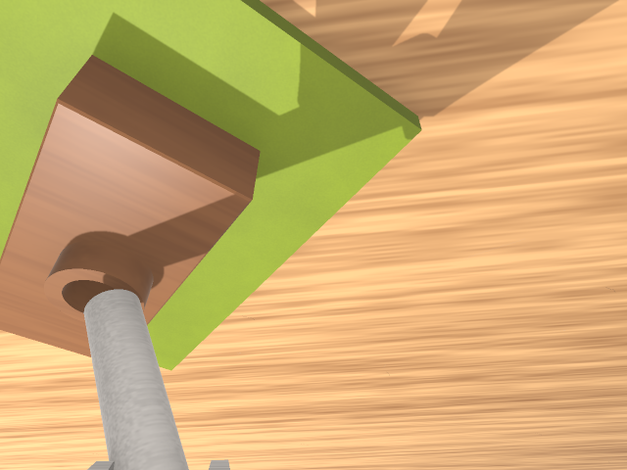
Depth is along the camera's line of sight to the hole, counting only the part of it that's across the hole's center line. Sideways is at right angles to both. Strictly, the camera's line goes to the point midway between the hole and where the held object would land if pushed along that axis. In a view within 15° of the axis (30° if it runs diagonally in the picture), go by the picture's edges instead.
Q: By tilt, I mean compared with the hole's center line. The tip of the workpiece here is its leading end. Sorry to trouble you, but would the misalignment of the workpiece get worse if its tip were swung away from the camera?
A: Yes
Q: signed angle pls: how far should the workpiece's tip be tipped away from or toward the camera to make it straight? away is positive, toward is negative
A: -17°
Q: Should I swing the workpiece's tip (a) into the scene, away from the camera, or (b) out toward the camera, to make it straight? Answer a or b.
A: b
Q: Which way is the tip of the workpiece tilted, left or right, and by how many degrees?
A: Left, 22 degrees
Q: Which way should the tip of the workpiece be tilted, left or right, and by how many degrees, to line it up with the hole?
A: Right, 22 degrees
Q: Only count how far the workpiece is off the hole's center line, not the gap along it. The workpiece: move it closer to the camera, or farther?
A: Farther
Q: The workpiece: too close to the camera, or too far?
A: Too close
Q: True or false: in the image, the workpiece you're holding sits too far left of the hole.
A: False
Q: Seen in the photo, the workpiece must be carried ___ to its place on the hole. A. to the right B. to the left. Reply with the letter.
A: B
